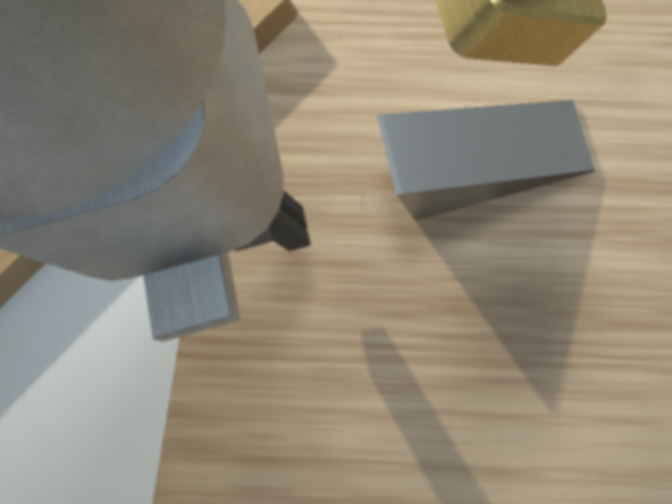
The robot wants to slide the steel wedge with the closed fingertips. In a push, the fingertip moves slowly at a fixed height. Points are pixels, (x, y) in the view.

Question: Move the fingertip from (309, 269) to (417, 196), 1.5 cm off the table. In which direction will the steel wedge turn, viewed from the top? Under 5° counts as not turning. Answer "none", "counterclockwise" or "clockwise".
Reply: none
